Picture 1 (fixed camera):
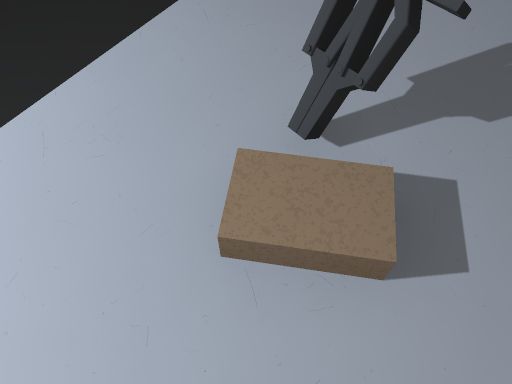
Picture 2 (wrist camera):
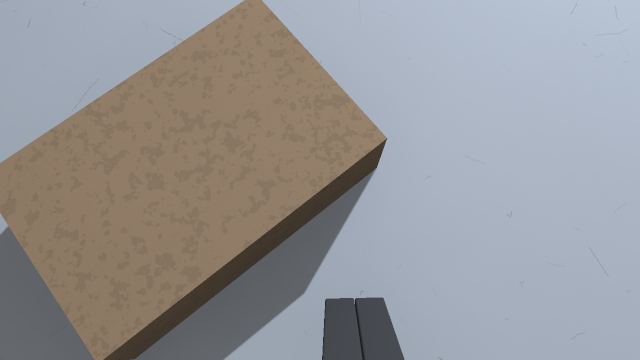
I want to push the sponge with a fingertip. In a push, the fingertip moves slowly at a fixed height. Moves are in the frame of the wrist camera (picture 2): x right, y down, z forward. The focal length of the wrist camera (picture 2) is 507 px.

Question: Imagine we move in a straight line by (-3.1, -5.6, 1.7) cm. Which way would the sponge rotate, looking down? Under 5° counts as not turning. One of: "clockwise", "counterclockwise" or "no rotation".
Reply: counterclockwise

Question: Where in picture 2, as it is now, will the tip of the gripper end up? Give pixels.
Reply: (251, 134)

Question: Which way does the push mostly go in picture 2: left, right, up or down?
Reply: up

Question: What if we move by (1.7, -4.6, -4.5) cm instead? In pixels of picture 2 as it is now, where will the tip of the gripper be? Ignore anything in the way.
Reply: (461, 154)

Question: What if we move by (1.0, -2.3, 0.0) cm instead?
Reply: (389, 247)
